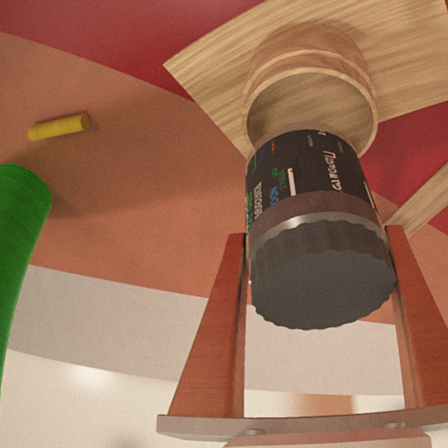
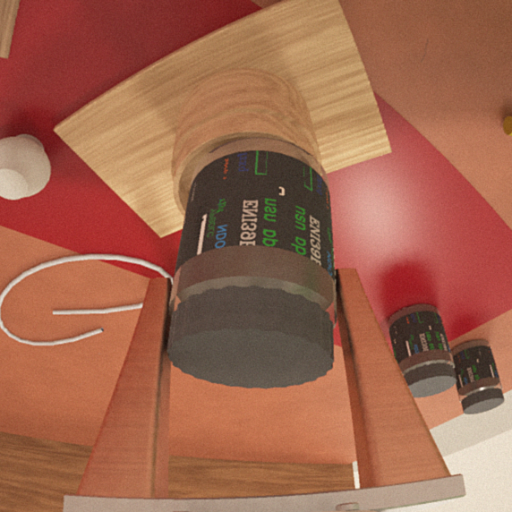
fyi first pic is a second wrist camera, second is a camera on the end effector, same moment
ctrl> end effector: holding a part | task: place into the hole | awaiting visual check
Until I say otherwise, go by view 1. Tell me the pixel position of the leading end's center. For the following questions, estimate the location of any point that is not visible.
(301, 166)

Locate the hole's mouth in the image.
(310, 127)

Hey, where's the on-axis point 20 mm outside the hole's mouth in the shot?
(311, 155)

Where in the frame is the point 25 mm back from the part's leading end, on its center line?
(308, 202)

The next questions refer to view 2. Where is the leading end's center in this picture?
(260, 186)

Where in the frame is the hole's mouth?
(247, 192)

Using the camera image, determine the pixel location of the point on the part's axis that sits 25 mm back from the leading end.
(257, 237)

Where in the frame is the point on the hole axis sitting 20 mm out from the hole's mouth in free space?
(249, 226)

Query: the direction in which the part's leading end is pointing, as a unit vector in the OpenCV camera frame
[0.05, -0.90, 0.44]

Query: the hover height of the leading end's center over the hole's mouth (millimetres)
11.9

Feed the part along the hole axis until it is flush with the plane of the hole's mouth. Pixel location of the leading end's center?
(259, 167)

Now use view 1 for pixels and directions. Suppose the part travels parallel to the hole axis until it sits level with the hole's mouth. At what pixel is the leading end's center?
(301, 150)

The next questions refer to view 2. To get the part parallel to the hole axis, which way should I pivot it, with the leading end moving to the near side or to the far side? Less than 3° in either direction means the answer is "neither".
far side

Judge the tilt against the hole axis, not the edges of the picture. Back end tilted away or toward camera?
away

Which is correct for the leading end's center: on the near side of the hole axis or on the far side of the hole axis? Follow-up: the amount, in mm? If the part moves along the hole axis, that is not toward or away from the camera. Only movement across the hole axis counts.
13.6 mm to the near side

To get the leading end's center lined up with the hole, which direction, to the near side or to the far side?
far side

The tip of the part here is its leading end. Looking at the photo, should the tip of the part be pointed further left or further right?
It should be pointed further left.

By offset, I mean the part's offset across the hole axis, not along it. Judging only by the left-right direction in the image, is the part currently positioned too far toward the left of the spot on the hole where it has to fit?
No

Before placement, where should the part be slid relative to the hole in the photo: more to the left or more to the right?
It should be slid more to the left.

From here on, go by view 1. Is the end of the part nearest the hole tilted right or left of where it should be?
left
